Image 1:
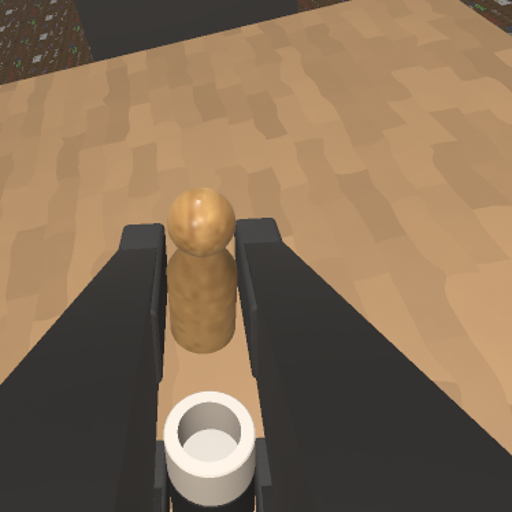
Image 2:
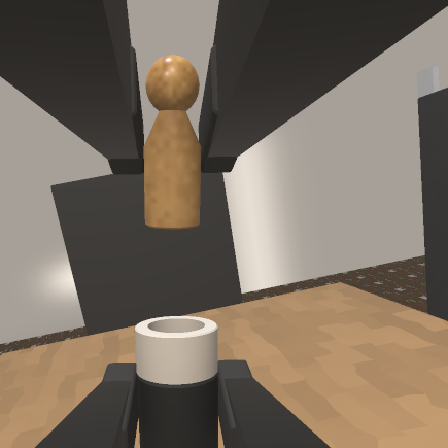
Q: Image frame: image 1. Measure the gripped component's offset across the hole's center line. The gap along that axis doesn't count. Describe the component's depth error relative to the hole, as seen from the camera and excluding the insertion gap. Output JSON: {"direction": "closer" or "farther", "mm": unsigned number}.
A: {"direction": "farther", "mm": 10}

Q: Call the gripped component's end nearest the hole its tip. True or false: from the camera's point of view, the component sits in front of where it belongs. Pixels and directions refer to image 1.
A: False

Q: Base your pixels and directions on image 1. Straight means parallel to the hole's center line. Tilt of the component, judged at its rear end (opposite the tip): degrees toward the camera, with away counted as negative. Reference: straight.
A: 7°

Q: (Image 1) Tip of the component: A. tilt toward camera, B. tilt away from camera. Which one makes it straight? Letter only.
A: A
